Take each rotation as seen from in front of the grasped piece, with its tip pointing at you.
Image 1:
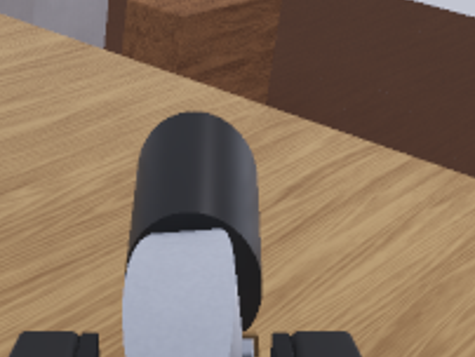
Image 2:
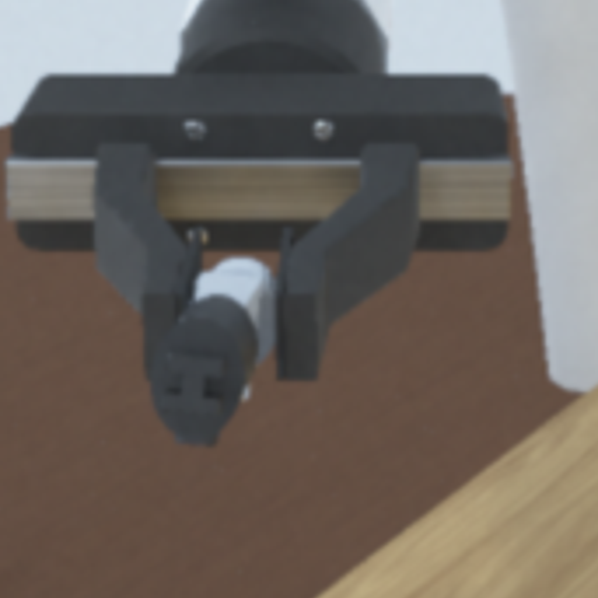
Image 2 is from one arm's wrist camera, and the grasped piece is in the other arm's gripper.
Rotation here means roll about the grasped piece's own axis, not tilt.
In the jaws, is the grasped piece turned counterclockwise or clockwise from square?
Clockwise
